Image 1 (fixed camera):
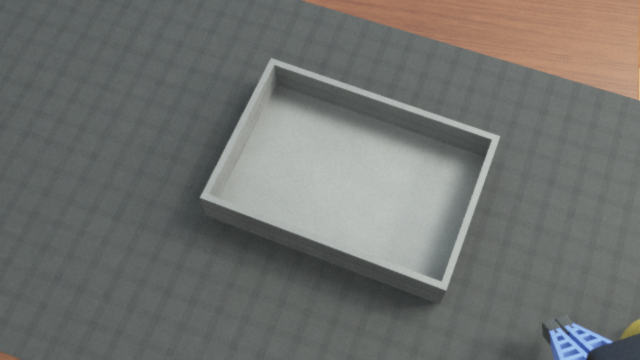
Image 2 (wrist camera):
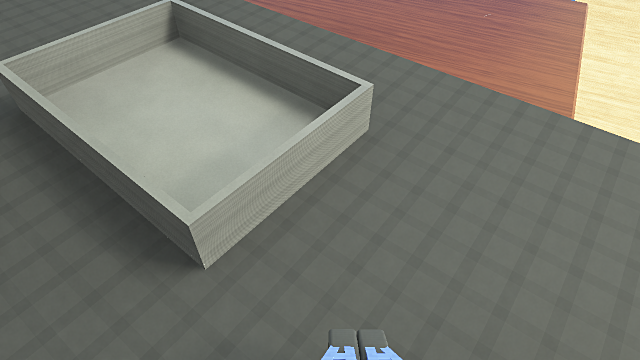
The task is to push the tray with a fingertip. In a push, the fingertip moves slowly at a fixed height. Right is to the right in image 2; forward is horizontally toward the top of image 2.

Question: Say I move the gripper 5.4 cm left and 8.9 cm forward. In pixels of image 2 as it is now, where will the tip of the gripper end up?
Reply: (216, 136)

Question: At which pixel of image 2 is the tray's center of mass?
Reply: (186, 106)

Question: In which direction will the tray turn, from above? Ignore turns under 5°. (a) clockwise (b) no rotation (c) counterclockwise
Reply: b

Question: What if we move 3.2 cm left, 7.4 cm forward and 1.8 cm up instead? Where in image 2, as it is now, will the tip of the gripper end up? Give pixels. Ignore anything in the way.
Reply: (261, 126)
